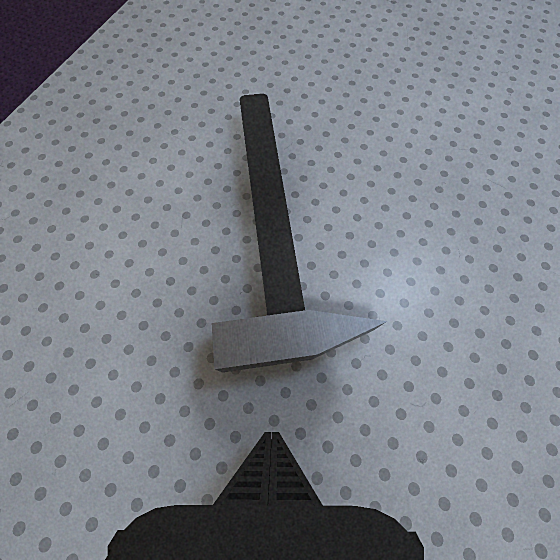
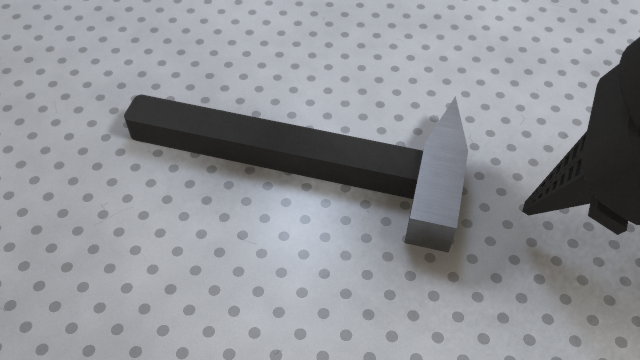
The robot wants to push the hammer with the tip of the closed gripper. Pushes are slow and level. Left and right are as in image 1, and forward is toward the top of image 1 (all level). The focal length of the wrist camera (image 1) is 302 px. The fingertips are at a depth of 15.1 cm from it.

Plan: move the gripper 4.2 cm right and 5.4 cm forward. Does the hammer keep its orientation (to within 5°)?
No.

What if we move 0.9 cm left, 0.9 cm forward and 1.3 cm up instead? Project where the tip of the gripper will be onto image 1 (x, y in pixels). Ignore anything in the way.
(253, 418)

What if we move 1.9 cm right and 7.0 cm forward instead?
(306, 301)

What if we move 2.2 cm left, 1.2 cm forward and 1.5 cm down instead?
(233, 407)
